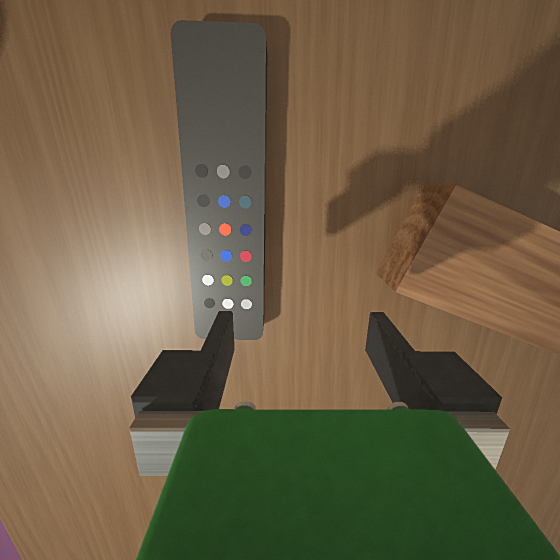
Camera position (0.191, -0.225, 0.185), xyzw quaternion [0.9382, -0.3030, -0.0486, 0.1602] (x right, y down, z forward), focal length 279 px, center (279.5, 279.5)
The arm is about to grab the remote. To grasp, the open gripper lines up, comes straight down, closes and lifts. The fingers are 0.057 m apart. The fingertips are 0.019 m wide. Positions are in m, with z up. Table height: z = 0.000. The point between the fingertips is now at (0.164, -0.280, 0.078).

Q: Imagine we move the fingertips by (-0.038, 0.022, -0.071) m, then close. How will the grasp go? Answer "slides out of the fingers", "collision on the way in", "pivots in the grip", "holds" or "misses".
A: holds

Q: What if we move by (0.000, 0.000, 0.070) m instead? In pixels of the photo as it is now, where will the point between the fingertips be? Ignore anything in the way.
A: (327, 508)

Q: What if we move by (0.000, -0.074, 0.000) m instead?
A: (383, 435)

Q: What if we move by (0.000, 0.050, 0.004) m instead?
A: (225, 238)

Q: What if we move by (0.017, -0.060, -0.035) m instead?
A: (376, 358)

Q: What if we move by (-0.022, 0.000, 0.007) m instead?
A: (259, 364)

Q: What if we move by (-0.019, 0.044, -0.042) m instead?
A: (220, 251)

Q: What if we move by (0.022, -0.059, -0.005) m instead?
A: (403, 387)

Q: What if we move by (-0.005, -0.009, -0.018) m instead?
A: (299, 329)
